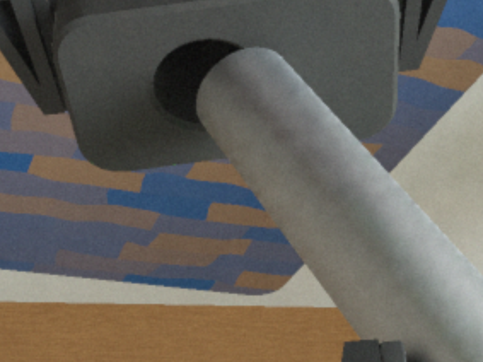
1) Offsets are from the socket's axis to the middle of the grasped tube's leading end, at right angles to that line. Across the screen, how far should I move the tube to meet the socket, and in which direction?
5 mm to the left

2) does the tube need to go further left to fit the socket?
yes

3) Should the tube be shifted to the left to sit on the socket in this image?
Yes

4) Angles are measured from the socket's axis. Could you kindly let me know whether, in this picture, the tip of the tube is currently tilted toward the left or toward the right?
The tip is tilted toward the left.

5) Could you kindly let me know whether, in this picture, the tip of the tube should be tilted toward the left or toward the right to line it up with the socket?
The tip should be tilted toward the right.
